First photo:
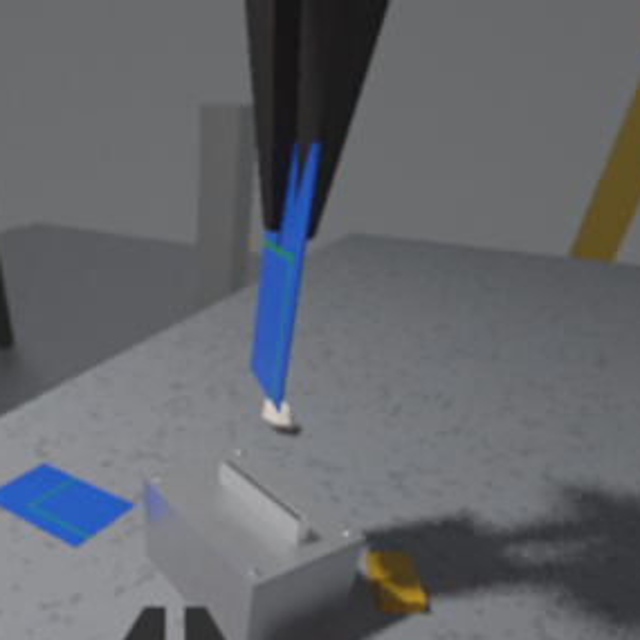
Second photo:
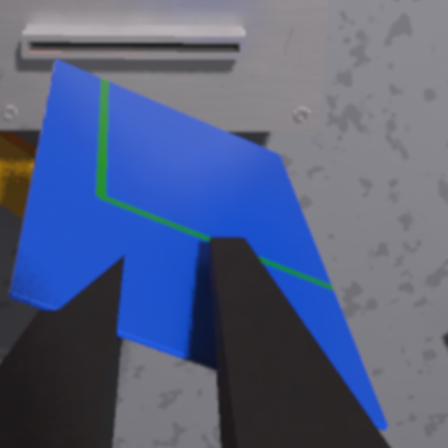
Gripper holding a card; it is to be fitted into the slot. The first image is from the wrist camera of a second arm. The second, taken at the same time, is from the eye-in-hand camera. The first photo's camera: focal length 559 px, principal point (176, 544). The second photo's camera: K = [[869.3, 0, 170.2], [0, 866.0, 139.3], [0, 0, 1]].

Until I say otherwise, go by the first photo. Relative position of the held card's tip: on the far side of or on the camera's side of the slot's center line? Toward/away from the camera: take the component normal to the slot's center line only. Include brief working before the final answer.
The first photo: leading end at (263, 389), slot at (262, 488)
The second photo: leading end at (170, 109), slot at (134, 47)
Let g be the gap along the axis, d the offset away from the first photo's camera, and s the offset to the right in the first photo
s ≈ -4.3 mm
In the first photo it looks 41.6 mm out along the axis: 0.84 g + 0.55 d + 0.01 s = 41.6
In the second photo it looks 9.2 mm across the axis (right is positive): 0.82 d - 0.57 s = 9.2
Solving: g = 44.2 mm, d = 8.2 mm
Answer: Far side
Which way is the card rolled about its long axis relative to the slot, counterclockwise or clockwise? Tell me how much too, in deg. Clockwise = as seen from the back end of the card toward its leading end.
Clockwise, 25 degrees
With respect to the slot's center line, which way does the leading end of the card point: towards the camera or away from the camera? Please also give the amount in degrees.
Towards, 4 degrees
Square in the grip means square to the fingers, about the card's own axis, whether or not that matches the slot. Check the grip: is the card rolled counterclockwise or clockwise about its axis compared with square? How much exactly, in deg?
Clockwise, 25 degrees
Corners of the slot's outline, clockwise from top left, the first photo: (226, 462), (230, 460), (304, 518), (299, 520)
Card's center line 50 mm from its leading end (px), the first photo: (280, 260)
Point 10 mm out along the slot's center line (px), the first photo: (264, 469)
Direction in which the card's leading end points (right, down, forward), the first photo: [-0.03, 0.82, 0.58]
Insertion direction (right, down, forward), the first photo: [0.00, 0.77, 0.63]
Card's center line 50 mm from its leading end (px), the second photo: (187, 224)
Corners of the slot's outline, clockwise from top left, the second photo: (28, 41), (239, 43), (239, 52), (28, 51)
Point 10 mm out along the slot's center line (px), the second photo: (133, 57)
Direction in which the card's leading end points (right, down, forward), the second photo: [-0.06, -0.41, 0.91]
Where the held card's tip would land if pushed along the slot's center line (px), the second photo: (168, 55)
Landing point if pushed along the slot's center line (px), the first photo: (254, 477)
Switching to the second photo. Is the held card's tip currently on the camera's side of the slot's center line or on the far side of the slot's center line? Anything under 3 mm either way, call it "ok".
ok
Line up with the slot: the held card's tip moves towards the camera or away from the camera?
Towards
